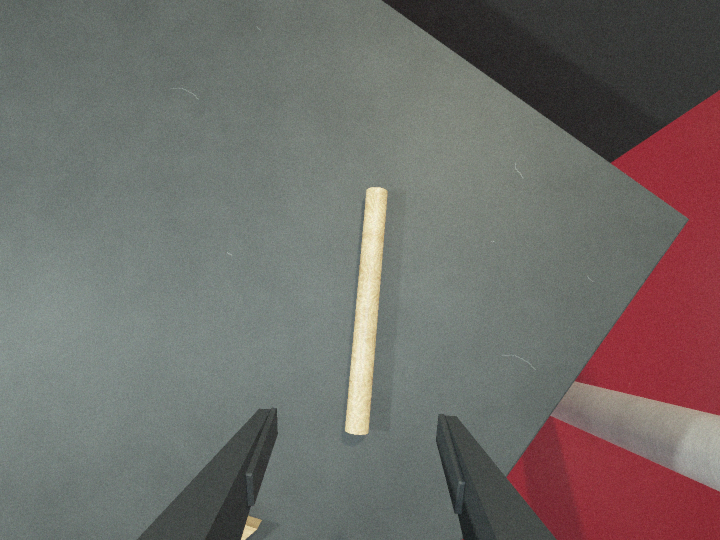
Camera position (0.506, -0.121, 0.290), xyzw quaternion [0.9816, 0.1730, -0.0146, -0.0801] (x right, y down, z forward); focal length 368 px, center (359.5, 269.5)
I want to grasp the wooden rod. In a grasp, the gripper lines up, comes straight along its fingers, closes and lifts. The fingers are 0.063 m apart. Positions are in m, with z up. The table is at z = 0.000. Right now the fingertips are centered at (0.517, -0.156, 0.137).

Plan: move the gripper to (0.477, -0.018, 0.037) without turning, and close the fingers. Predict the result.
The fingers miss it, and close on air.

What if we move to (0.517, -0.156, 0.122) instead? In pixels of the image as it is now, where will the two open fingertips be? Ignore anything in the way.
(285, 412) and (429, 417)

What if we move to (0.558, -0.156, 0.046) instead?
(369, 409) and (469, 413)

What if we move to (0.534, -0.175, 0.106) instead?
(310, 457) and (445, 463)

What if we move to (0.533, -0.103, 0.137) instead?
(361, 309) and (513, 314)
